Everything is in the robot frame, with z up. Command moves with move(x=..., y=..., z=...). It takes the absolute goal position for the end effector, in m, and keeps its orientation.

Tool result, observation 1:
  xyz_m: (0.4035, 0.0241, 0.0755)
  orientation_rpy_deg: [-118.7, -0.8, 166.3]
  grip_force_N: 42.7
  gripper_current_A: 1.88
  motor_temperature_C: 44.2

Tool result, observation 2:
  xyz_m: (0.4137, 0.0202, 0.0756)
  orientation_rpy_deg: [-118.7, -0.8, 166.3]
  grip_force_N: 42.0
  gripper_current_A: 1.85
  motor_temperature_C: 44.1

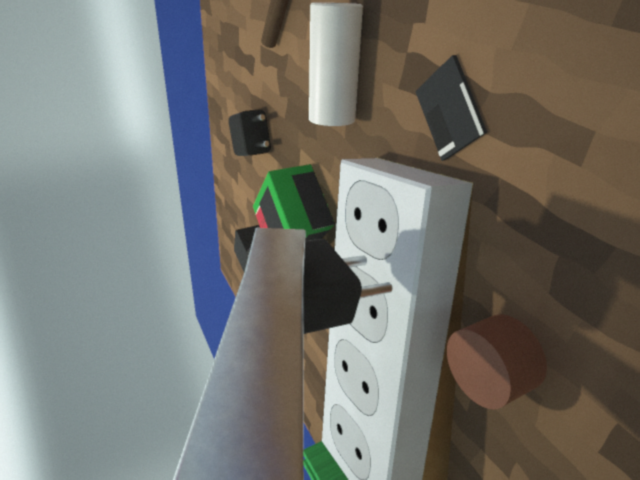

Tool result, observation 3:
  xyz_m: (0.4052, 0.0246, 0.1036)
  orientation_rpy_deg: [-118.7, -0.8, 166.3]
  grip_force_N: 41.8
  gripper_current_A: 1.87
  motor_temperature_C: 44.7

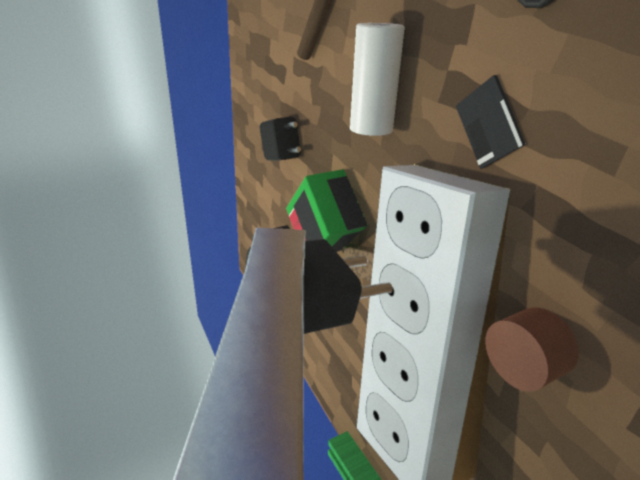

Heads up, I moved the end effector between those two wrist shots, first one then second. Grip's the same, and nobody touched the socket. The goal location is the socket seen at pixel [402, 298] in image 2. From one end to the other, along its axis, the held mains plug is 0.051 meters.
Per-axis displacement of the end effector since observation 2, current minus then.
(-0.0085, 0.0044, 0.0280)
